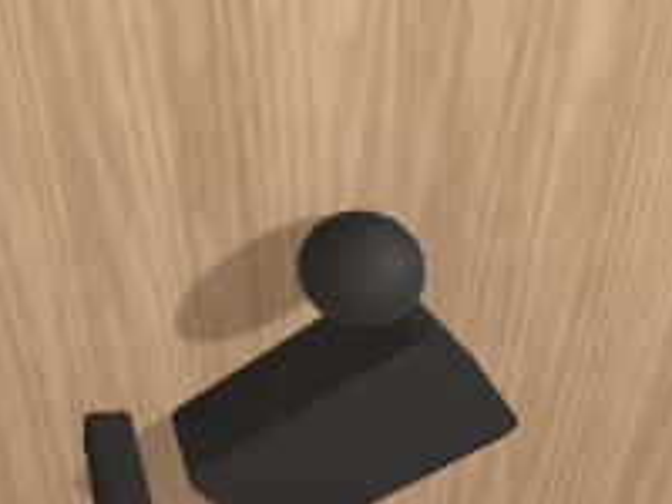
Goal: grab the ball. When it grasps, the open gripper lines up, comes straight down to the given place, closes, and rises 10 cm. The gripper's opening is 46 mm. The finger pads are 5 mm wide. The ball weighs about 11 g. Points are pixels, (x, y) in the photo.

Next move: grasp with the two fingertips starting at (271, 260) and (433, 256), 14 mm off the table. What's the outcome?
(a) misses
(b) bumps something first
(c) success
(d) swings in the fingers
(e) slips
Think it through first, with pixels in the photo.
Way in: clear.
The fingers overlap it by 19 mm from their tips.
Width at the pads: 31 mm
Once gripped, the pads press on it head-on.
Weight: about 11 g
Center of mass: (359, 268), 1 mm horizontally from the middle of where it's gripped
The pads can hold that.
Answer: c
